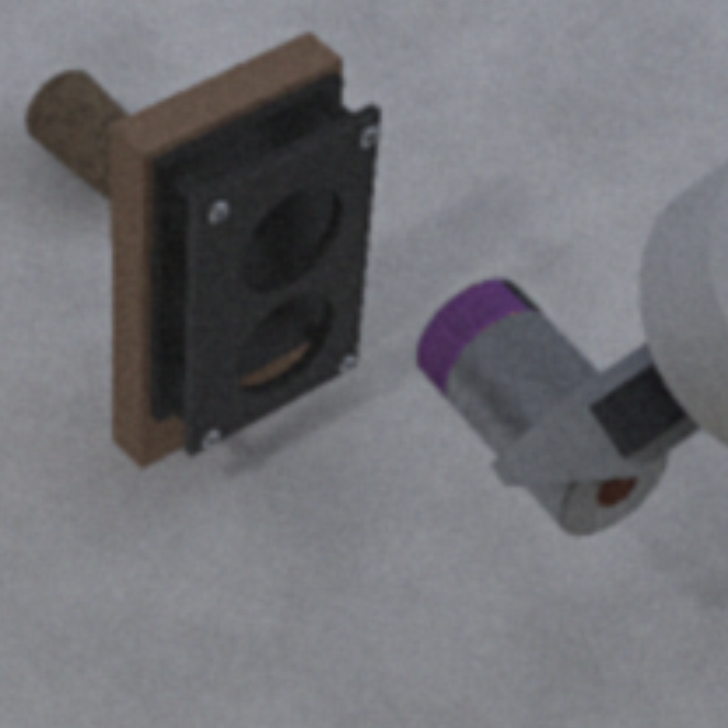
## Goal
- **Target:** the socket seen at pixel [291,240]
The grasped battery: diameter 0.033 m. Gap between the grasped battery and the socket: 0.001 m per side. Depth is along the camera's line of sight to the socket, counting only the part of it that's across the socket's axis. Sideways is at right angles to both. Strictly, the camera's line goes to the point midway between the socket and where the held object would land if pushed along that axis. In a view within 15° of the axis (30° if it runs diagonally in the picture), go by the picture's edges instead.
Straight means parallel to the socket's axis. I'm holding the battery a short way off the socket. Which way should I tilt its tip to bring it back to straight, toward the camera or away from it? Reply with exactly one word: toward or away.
toward
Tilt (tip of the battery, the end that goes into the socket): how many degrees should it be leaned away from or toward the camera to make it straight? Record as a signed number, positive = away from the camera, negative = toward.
-3°
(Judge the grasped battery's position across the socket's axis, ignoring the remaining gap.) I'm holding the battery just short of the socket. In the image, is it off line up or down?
up
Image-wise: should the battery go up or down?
Down
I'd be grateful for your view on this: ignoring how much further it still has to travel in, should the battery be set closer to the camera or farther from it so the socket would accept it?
closer
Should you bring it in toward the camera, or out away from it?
In toward the camera
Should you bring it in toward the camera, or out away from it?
In toward the camera
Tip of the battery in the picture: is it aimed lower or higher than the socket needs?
higher
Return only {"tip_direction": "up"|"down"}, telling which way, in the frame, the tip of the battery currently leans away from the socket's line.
{"tip_direction": "up"}
